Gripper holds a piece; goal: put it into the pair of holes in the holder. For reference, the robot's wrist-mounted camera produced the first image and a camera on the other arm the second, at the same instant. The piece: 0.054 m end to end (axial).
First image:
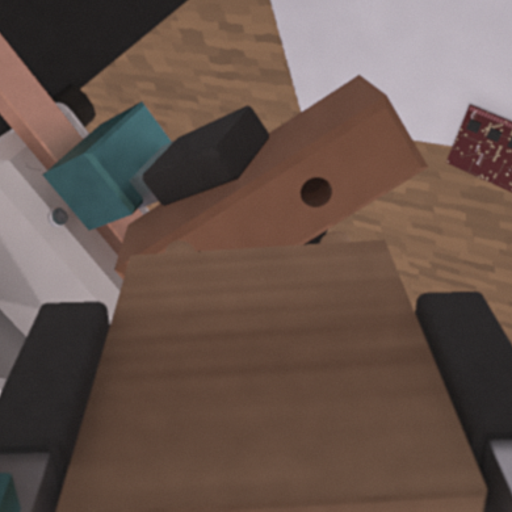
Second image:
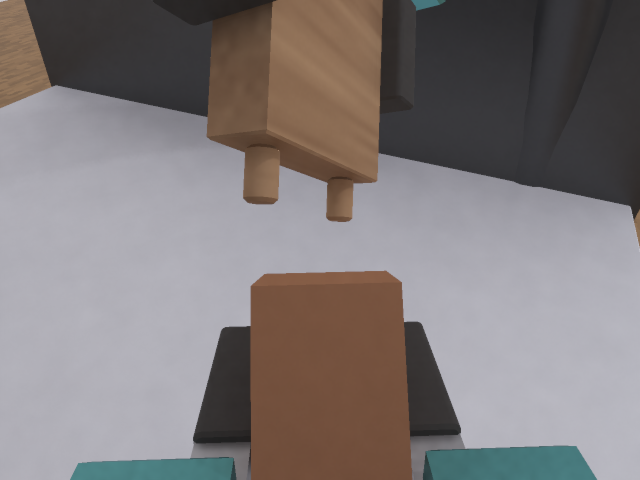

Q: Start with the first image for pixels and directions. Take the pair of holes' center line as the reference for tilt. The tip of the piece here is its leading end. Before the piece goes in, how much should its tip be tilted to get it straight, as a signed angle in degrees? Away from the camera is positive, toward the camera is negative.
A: +5°

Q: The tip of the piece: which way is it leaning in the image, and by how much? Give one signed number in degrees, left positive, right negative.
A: -4°

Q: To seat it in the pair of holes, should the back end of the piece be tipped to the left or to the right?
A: right

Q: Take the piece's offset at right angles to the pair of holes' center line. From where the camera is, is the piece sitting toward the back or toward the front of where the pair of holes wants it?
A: front

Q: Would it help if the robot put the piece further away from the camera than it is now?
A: Yes

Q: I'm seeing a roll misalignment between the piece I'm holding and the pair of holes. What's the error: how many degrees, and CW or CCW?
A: 29° CW

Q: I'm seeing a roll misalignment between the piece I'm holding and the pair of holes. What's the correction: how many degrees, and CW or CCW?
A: 29° CCW

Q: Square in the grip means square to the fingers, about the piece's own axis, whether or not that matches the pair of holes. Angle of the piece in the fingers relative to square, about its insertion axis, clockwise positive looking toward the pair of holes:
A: -2°

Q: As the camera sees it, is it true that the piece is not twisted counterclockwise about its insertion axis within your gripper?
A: No
